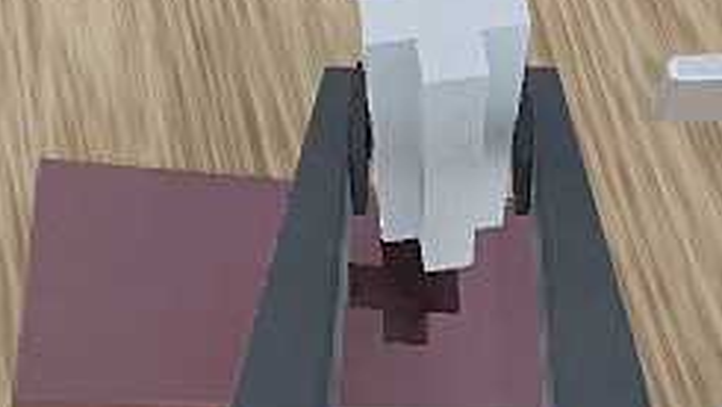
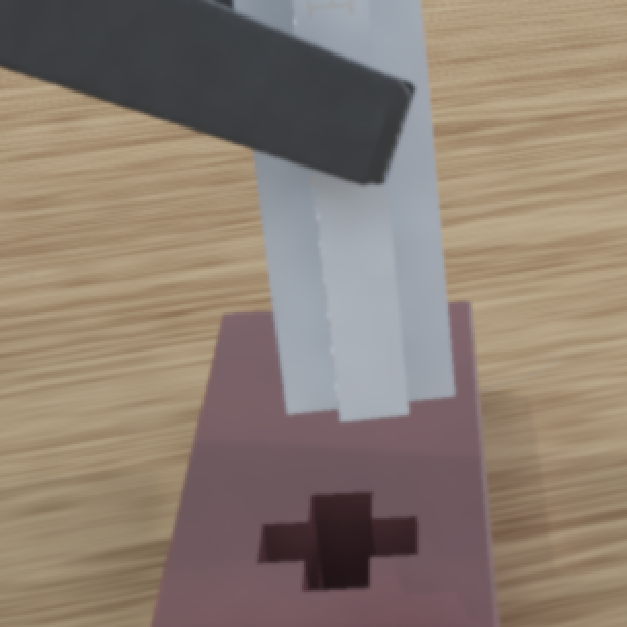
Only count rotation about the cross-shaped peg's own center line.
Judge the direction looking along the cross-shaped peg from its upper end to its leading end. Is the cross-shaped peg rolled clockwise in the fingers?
No
